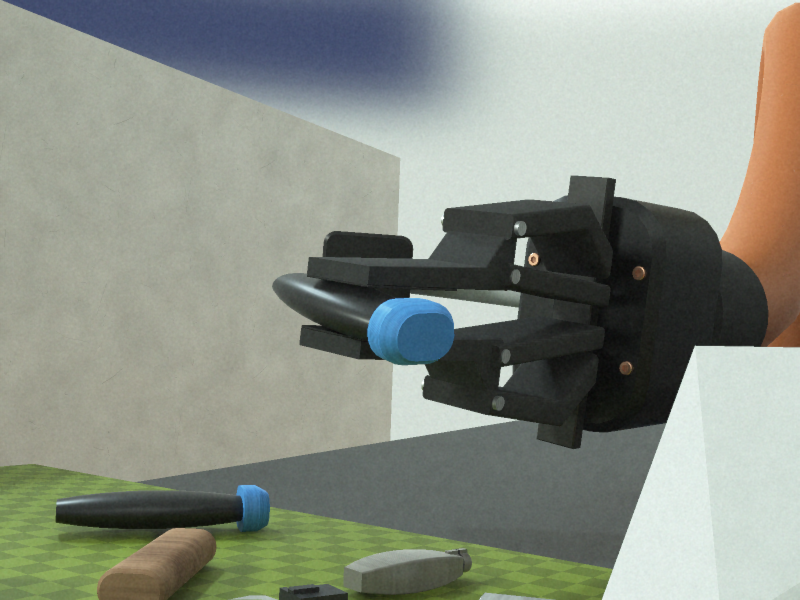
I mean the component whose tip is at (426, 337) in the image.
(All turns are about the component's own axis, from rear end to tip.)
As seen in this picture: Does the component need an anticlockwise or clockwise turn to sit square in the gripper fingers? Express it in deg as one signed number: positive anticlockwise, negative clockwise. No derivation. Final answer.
-3.8
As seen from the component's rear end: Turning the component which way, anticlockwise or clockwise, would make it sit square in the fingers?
anticlockwise
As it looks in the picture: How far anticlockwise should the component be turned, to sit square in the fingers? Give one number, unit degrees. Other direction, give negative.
-3.8
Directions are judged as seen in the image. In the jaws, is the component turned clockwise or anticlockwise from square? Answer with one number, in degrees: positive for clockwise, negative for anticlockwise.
-3.8
